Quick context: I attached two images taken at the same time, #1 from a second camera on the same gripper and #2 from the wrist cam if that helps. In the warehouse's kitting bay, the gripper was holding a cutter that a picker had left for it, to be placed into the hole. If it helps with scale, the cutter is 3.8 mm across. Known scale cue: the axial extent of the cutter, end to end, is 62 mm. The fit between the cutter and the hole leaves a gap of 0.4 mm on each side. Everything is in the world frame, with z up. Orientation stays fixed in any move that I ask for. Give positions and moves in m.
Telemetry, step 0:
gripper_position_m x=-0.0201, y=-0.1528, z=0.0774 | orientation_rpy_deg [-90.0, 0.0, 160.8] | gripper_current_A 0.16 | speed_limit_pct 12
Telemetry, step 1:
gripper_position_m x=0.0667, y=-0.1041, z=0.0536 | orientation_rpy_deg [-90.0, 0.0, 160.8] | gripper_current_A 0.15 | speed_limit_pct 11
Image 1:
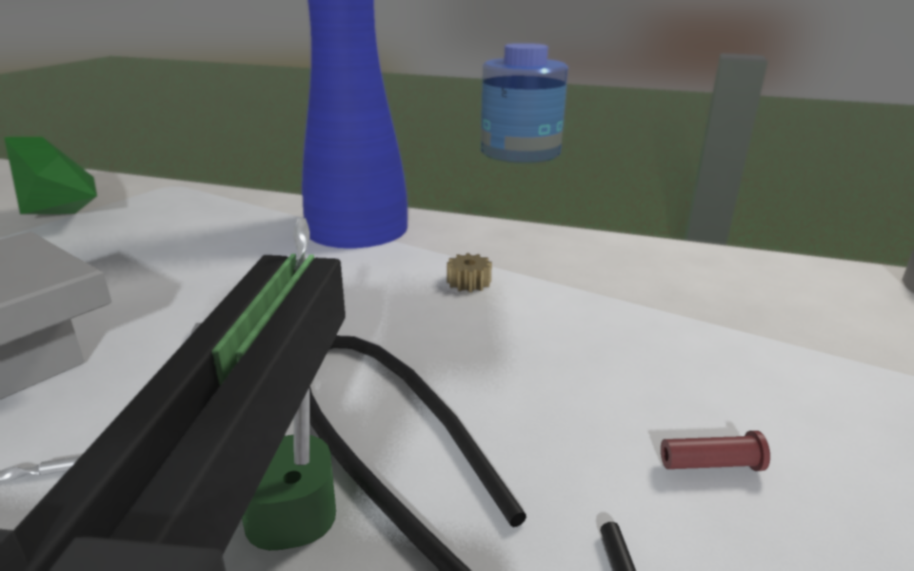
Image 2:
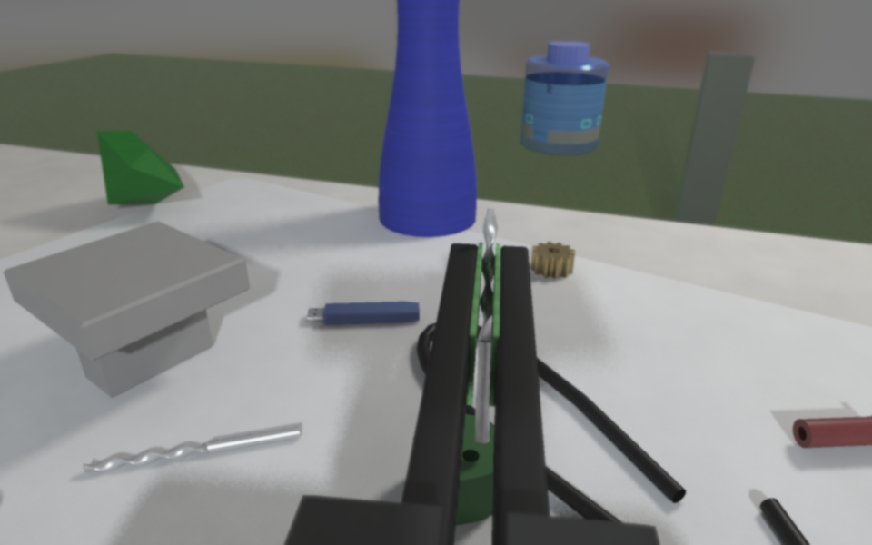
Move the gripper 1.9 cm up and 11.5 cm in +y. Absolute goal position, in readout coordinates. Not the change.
x=0.0667, y=0.0109, z=0.0726
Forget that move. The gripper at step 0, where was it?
x=-0.0201, y=-0.1528, z=0.0774
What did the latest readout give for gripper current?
0.15 A
